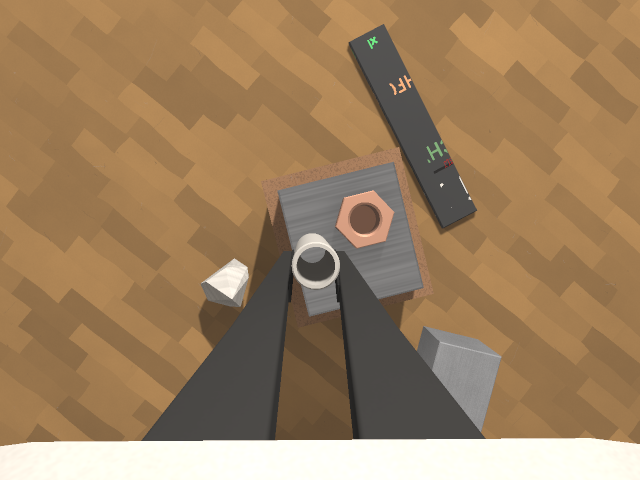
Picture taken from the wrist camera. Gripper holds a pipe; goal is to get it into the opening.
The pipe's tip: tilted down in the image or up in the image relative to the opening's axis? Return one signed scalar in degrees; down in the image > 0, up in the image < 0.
0

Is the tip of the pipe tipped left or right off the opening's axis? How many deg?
Left, 1 degree

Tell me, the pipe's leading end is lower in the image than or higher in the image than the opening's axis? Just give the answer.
Lower

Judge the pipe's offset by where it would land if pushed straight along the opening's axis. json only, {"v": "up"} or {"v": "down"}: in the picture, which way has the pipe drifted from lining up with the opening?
{"v": "down"}

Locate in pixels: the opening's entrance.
(365, 219)

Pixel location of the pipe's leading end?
(312, 249)

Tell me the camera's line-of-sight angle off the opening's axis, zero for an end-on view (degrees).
7 degrees

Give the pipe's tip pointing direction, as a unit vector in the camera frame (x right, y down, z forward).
[-0.03, -0.05, 1.00]

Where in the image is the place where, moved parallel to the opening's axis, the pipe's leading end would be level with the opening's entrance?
(311, 246)
